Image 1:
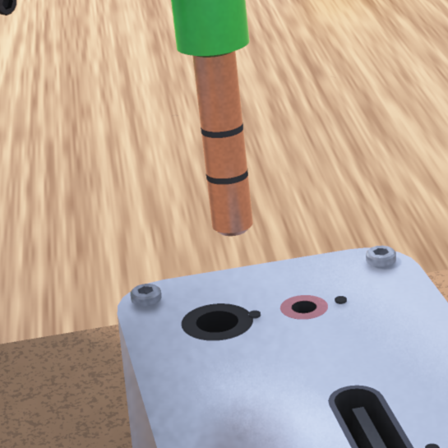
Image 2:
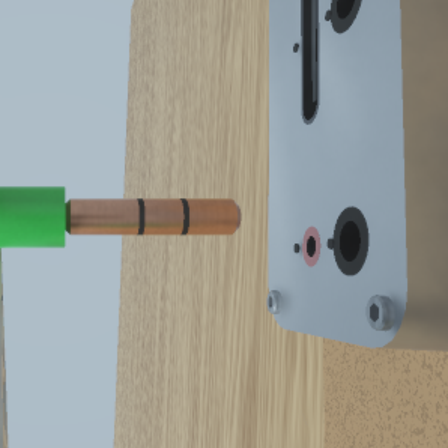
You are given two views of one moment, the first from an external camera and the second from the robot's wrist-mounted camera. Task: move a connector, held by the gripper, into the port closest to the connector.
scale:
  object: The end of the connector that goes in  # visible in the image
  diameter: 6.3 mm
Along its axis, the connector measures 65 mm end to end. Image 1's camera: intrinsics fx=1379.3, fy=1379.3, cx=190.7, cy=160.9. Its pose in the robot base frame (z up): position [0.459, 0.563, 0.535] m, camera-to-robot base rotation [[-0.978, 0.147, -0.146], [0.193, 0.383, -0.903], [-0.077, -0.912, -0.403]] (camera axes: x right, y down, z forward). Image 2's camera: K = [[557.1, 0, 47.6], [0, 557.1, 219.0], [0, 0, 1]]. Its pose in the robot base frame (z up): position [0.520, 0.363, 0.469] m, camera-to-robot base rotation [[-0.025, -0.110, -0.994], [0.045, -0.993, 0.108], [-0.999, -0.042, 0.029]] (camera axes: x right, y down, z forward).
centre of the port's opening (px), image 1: (217, 321)
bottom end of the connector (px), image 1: (233, 230)
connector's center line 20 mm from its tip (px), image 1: (219, 108)
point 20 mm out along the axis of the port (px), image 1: (208, 210)
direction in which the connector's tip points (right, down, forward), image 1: [0.11, 0.92, 0.37]
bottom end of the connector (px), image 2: (236, 216)
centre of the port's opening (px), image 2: (349, 241)
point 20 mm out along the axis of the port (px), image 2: (229, 236)
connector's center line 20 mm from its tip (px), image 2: (122, 216)
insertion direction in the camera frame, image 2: [1.00, 0.04, -0.03]
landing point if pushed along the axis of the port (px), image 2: (340, 221)
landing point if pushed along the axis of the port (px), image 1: (240, 330)
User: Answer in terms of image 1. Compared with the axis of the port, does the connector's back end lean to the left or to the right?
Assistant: left
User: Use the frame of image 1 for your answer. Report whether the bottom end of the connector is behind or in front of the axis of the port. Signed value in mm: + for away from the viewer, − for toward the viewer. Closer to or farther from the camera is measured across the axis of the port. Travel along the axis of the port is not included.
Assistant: -3.1
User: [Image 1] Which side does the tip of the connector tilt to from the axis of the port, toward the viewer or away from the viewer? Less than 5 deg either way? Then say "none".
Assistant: none
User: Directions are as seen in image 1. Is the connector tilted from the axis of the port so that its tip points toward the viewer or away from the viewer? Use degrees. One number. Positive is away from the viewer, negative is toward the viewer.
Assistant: -2.3
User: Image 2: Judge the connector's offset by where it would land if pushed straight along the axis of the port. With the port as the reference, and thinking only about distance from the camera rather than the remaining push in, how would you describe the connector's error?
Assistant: Further from the camera than the target
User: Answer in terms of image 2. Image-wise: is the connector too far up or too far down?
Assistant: Too far up
